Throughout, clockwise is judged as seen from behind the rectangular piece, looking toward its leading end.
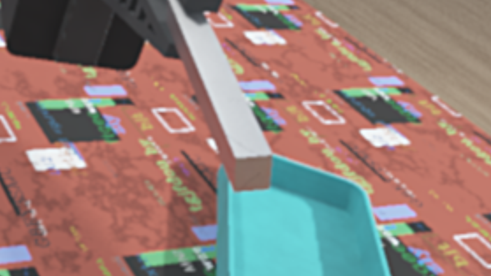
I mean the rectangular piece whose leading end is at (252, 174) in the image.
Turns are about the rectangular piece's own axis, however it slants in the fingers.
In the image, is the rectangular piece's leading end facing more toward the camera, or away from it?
Toward

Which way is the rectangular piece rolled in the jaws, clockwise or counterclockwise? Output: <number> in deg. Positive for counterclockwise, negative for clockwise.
-18
